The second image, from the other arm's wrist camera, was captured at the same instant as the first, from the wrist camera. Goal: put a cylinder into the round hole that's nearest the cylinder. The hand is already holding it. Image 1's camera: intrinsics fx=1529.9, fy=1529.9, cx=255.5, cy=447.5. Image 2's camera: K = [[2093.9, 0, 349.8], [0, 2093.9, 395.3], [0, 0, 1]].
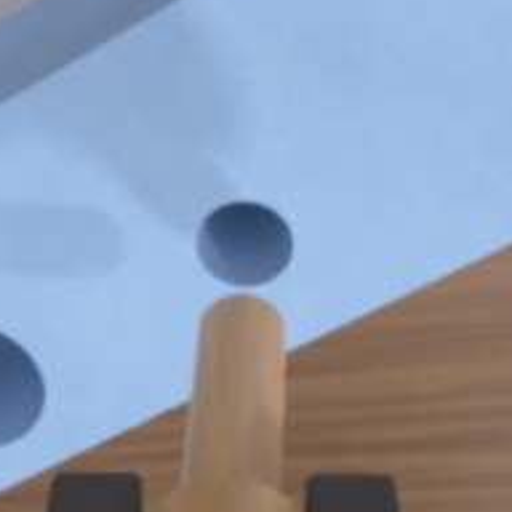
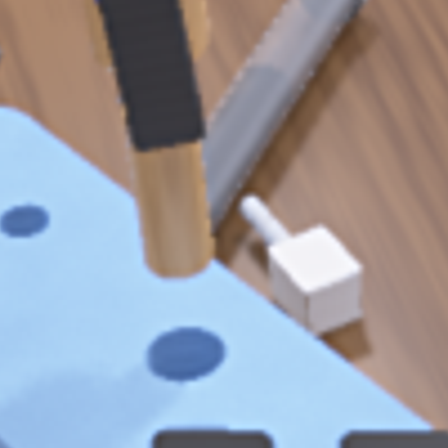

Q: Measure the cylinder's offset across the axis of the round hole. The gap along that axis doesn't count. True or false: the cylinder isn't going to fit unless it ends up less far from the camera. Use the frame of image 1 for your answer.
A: True
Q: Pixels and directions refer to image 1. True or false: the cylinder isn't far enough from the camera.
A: False
